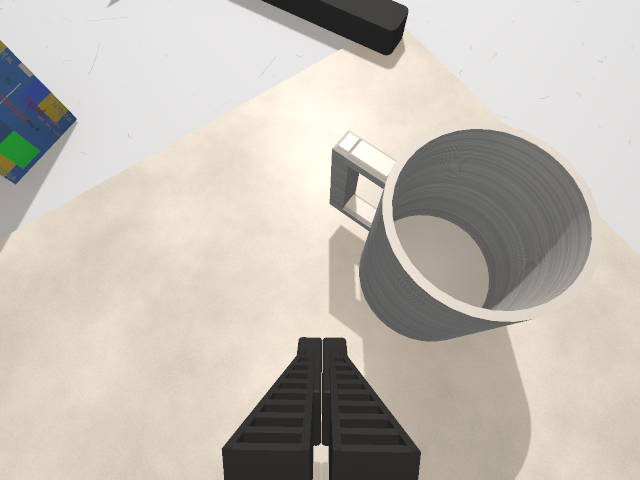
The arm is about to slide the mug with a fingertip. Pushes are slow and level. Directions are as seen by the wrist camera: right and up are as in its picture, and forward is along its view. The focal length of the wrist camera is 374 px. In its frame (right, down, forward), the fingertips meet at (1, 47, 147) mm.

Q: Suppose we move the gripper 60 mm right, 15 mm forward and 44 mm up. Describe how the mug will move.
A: It slides, and turns counterclockwise by about 20° (seen from above).
